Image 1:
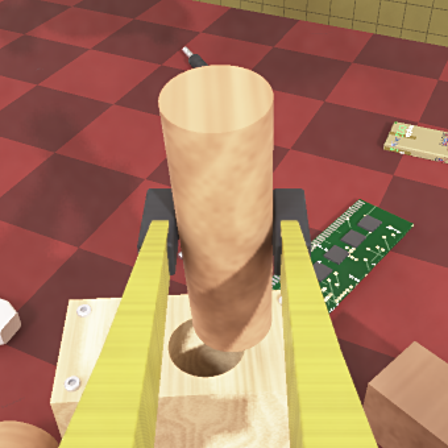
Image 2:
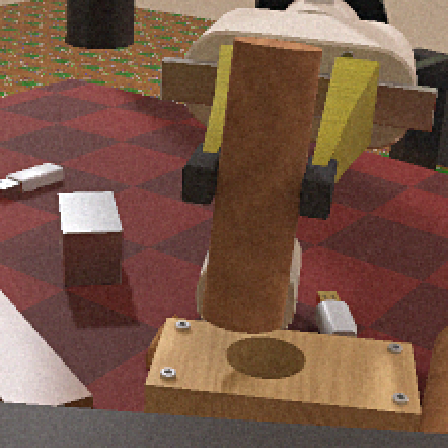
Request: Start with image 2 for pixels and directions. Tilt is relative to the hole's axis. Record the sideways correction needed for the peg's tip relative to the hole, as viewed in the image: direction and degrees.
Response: Right, 2.7°

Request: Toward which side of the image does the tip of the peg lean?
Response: Left

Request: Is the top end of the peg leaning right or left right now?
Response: Right

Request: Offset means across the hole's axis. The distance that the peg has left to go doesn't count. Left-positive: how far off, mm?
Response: 8 mm

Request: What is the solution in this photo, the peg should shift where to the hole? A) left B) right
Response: B

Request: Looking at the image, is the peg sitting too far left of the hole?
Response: Yes

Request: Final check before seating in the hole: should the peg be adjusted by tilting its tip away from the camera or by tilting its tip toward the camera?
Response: It should be adjusted by tilting its tip 6.0° away from the camera.

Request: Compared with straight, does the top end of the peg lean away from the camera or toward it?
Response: away
